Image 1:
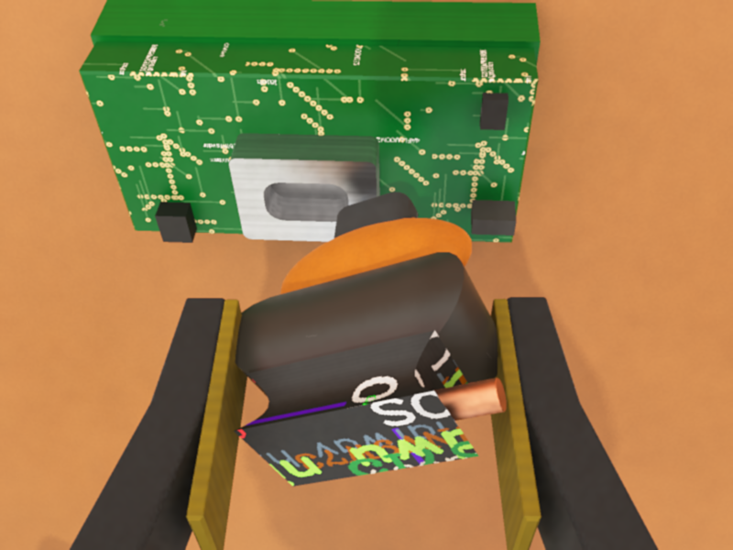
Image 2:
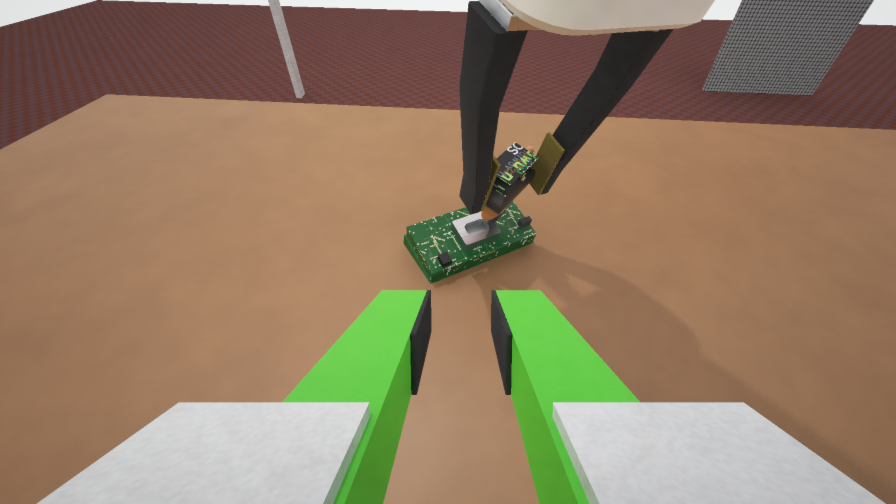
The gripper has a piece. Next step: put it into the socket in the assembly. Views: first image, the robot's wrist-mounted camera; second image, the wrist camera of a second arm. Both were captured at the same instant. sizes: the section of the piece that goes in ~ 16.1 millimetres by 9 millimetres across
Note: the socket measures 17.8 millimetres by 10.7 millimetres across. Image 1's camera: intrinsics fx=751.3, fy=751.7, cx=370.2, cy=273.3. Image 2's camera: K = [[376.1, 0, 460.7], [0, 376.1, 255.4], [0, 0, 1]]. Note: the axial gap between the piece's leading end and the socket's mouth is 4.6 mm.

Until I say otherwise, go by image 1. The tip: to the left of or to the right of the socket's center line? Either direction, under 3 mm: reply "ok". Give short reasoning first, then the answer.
Tip at x=377, y=213, socket at x=306, y=202
Gap along the axis ≈ 4.6 mm
Pushed straight in, it lands at x=378, y=198
Its miss has a component of 71.3 px to the right
Scale that way ≈ 4.81 px/mm
Offset = 71.3 / 4.81 = 14.8 mm
Answer: right
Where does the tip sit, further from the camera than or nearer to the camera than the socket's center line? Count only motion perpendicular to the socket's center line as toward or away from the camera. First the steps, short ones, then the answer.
Image 1: tip at x=377, y=213, socket at x=306, y=202
Image 2: tip at x=494, y=214, socket at x=476, y=226
Let g be the gap along the axis, d the offset away from image 1's camera, and s the offset to the right in image 1
s ≈ 14.8 mm
In image 1 it looks -0.5 mm out along the axis: 0.68 g + 0.73 d - 0.05 s = -0.5
In image 2 it looks 12.0 mm out along the axis: 0.61 g - 0.66 d + 0.44 s = 12.0
Solving: g = 4.7 mm, d = -4.0 mm
Answer: nearer
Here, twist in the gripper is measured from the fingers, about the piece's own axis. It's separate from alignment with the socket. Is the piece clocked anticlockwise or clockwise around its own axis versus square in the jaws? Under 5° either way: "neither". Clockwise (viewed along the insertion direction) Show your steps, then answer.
Across its tip, its midline runs from x=343, y=224 to x=412, y=203
Square in the fingers, that would run from x=339, y=212 to x=415, y=215
So it's rolled about 25° anticlockwise
Answer: anticlockwise
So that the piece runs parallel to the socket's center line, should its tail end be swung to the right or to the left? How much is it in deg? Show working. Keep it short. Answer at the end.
Tip at x=377, y=213
50 mm back along its center line: x=357, y=429
If it were straight, that would be at x=357, y=429
The difference has a component of 0.0 px to the right
At about 6.34 px/mm, that's 0.0 / 6.34 = 0.0 mm
Its tail end leans asin(0.0 / 50) = 0° that way
Answer: 0°
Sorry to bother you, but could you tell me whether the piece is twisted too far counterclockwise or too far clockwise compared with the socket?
Counterclockwise
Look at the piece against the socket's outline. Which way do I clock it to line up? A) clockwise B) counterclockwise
A
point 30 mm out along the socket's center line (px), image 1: x=285, y=312
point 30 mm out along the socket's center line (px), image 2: x=484, y=200
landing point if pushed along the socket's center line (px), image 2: x=493, y=218
